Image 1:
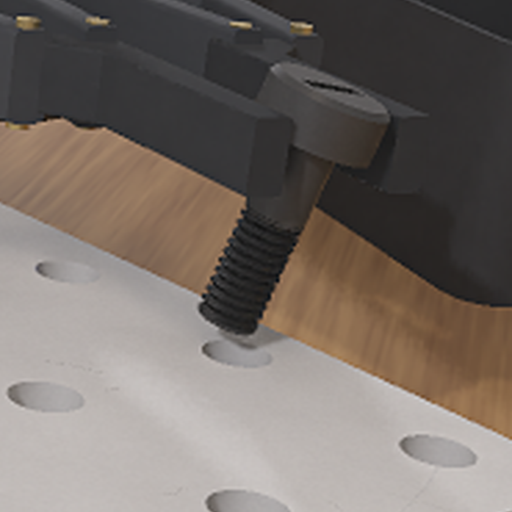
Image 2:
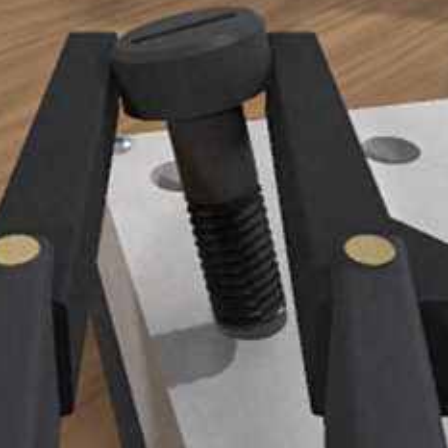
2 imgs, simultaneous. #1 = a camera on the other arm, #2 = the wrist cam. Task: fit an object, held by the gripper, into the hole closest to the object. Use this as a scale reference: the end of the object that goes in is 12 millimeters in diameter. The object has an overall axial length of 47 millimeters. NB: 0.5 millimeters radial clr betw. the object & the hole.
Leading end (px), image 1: (225, 321)
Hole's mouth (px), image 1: (236, 353)
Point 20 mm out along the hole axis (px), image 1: (255, 249)
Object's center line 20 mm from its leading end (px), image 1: (270, 223)
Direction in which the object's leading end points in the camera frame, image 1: [-0.38, 0.85, 0.36]
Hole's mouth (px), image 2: (247, 314)
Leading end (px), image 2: (250, 311)
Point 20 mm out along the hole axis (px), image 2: (250, 208)
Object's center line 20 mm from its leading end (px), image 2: (223, 195)
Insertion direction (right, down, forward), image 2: [0.00, 0.92, 0.39]
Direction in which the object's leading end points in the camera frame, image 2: [0.22, 0.94, 0.26]
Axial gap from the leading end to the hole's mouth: 4.4 mm
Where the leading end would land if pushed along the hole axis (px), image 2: (249, 334)
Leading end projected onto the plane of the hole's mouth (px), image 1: (221, 343)

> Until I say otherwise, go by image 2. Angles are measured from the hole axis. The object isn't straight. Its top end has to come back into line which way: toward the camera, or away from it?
toward

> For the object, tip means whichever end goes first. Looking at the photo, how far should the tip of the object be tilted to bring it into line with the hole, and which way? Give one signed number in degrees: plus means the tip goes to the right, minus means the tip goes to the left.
-13°

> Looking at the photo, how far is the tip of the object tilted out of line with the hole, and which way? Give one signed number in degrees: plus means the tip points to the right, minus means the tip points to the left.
13°

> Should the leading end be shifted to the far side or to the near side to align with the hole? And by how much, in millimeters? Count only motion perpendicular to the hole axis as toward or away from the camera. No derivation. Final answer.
5.0 mm to the far side
